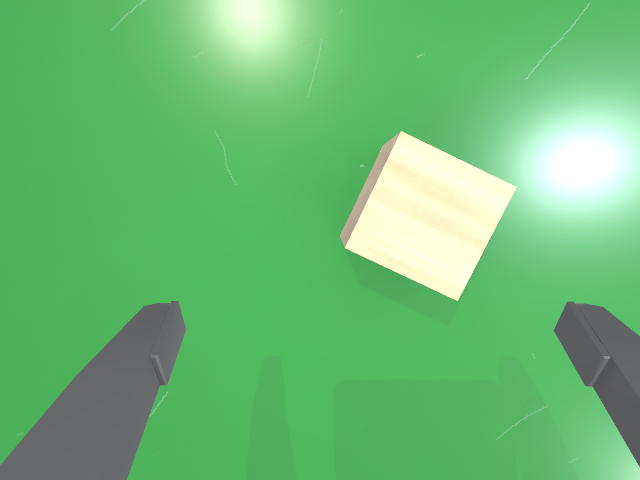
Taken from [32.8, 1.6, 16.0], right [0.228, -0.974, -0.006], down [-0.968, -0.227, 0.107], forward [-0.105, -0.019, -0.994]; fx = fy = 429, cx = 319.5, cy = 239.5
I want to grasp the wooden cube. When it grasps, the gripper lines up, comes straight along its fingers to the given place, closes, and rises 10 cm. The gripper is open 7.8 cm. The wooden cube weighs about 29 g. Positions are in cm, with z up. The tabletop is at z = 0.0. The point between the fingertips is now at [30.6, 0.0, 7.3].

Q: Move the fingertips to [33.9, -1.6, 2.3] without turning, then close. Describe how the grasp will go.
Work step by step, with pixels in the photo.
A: Open fingertips: [304, 180] and [552, 180]
Their height above the table: 2.3 cm
Way in: clear.
The fingers overlap it by 1.8 cm from their tips.
Width at the pads: 4.3 cm
Once gripped, the pads press on it about 10° from head-on.
Weight: about 29 g
Center of mass: [416, 214]
The pads can hold that.
Answer: It's held firmly, and lifts cleanly.

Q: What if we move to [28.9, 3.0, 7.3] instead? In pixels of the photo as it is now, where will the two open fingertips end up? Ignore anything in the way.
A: [29, 355] and [400, 356]

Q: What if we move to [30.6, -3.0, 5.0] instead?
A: [326, 317] and [626, 318]
